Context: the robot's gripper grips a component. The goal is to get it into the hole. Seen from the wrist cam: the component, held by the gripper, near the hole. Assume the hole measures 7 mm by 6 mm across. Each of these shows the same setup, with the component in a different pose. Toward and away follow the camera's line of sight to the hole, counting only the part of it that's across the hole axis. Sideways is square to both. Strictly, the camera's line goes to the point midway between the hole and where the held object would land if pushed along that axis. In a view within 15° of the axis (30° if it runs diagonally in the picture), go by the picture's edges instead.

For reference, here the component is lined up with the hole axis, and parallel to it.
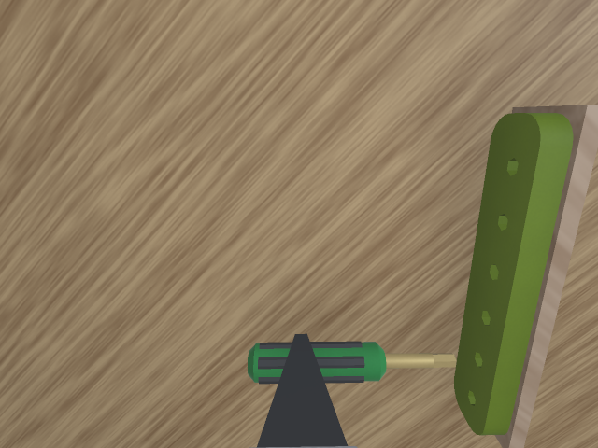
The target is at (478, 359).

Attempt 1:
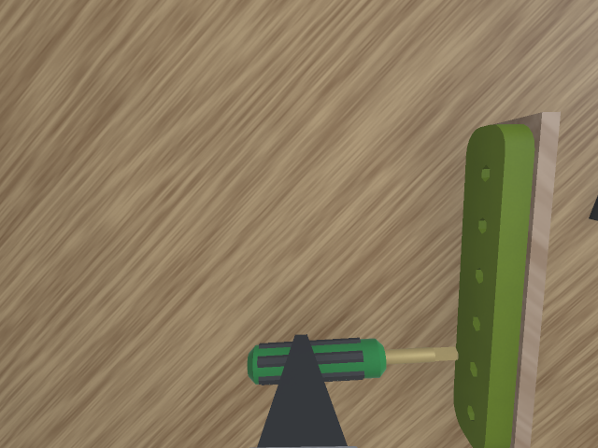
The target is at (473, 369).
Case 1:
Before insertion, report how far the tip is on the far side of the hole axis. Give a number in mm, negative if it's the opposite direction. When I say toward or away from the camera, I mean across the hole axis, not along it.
-3.8
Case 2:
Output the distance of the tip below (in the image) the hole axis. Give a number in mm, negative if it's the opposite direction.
-6.7
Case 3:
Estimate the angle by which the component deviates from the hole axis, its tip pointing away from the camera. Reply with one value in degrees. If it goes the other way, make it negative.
-2
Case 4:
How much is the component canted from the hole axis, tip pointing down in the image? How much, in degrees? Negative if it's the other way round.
-2
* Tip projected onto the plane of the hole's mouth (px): (474, 352)
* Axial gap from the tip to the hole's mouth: 8.2 mm

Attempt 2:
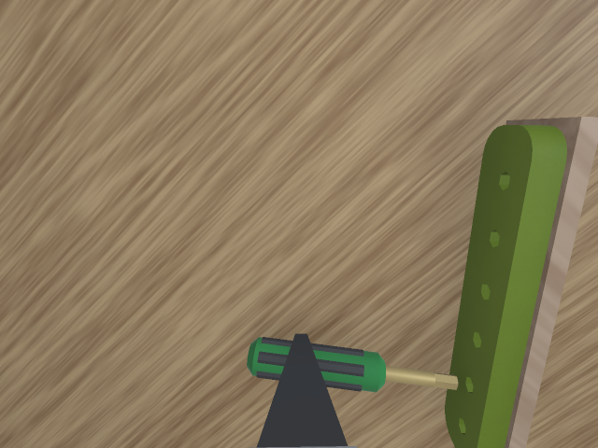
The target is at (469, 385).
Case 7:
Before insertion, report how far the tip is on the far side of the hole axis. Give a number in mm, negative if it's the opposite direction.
6.1
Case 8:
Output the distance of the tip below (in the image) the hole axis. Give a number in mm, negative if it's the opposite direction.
-0.9
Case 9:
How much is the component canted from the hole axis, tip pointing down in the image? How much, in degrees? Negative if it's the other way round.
6
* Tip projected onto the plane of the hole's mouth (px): (462, 382)
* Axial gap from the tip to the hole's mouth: 3.0 mm

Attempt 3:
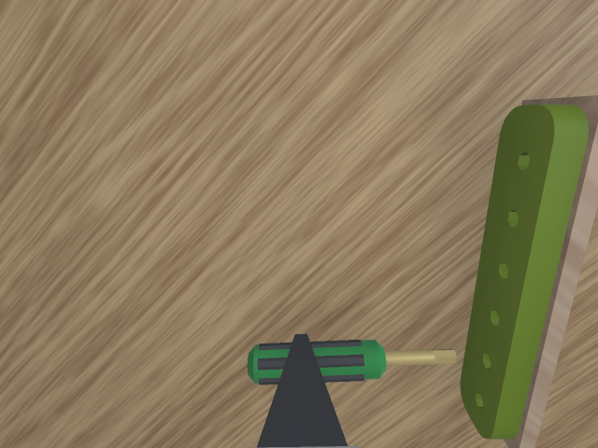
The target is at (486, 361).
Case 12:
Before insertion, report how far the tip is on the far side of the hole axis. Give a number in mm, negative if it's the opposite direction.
3.5
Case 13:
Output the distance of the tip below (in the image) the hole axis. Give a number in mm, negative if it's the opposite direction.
-2.4
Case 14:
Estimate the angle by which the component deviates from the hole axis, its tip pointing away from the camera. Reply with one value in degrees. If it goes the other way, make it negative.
-1
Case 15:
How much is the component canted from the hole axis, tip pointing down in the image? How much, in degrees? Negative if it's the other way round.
-1
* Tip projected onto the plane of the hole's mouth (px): (481, 355)
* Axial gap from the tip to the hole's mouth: 12.0 mm

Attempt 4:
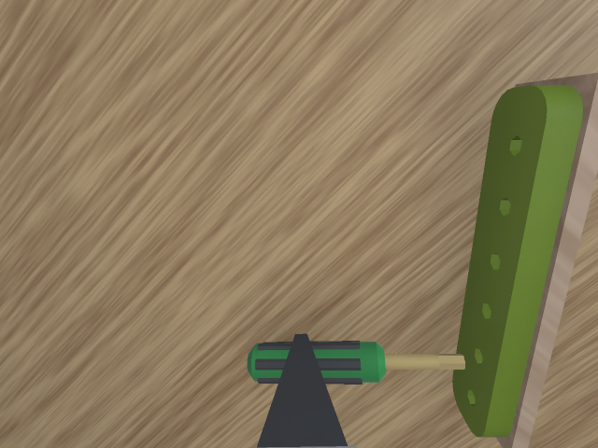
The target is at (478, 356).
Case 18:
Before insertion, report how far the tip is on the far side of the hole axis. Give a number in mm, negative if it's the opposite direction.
-1.3
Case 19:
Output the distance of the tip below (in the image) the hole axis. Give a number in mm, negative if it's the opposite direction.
1.8
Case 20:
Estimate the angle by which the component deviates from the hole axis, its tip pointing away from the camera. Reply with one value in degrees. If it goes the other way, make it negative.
-11
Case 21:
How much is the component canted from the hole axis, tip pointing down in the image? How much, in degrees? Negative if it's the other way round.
0
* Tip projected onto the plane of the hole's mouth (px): (481, 361)
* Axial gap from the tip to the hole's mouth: 7.2 mm

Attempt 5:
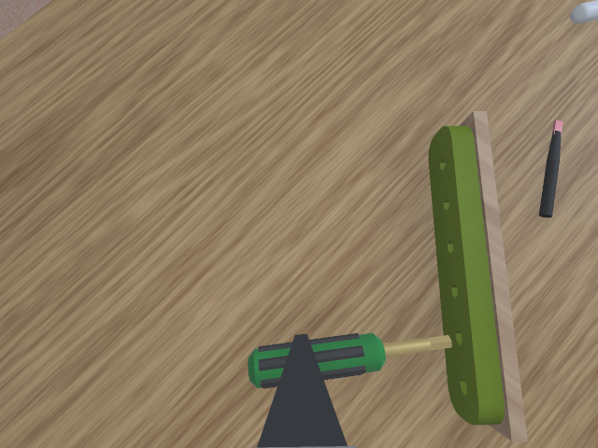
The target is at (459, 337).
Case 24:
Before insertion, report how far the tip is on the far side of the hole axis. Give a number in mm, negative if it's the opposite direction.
-3.2
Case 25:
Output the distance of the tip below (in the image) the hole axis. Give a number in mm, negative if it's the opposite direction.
1.5
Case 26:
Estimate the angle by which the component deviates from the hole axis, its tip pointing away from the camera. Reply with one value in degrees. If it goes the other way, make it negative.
1
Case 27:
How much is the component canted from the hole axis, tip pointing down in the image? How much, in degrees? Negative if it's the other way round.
-7
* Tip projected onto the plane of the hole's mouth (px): (462, 341)
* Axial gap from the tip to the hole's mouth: 6.1 mm

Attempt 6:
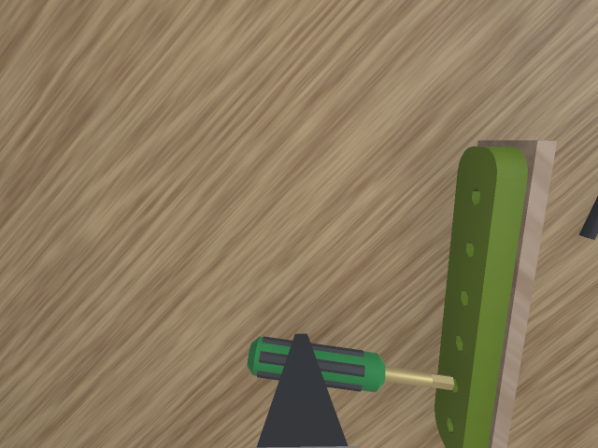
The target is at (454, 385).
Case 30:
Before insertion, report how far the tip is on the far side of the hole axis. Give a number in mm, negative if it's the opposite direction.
-1.1
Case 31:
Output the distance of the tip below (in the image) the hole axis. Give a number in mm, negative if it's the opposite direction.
-1.2
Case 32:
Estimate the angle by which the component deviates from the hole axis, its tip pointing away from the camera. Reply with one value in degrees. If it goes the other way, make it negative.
4
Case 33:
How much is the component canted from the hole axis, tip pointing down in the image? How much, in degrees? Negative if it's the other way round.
8
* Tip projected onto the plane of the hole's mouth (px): (455, 382)
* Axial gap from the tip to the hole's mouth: 1.5 mm

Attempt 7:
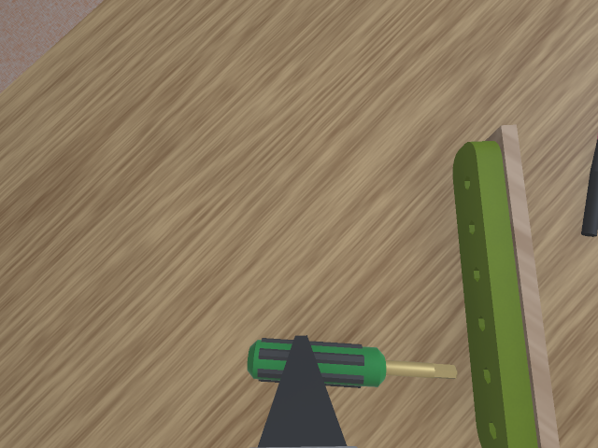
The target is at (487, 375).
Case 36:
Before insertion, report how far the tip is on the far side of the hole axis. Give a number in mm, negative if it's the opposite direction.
3.8
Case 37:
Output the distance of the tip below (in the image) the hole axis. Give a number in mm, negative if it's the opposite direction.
-1.2
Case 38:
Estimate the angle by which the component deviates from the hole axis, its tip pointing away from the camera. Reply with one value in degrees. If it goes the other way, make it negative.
6
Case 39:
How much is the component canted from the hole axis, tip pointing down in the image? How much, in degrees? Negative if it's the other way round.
3
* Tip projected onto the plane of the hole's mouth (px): (483, 372)
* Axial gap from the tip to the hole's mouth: 12.0 mm
